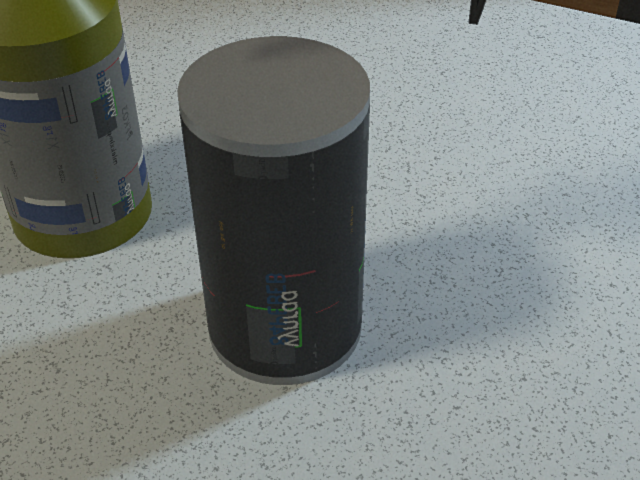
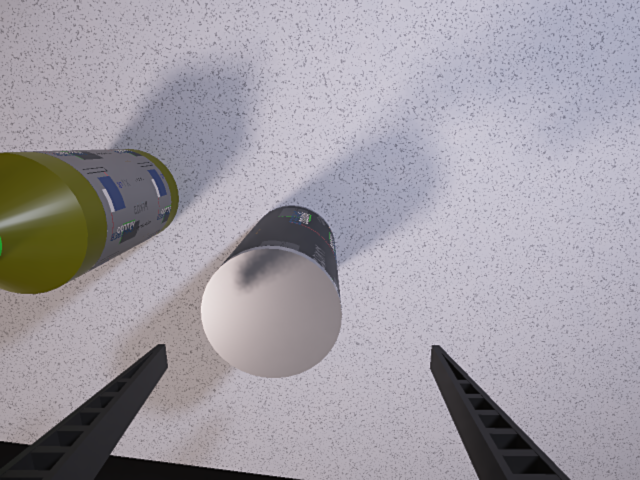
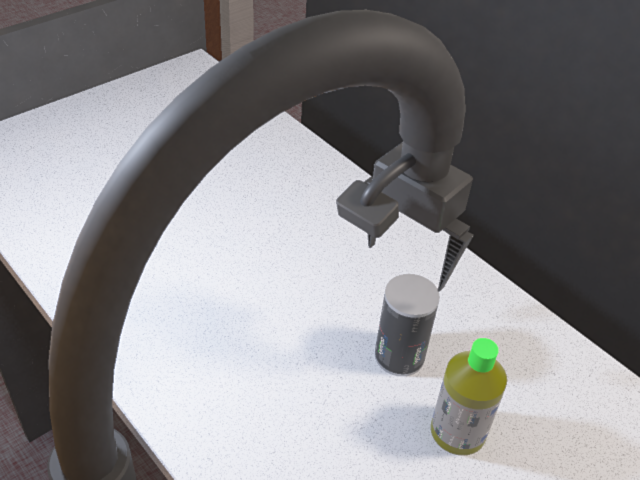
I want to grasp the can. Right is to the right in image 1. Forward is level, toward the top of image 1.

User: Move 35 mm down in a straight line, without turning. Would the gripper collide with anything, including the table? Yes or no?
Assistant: No
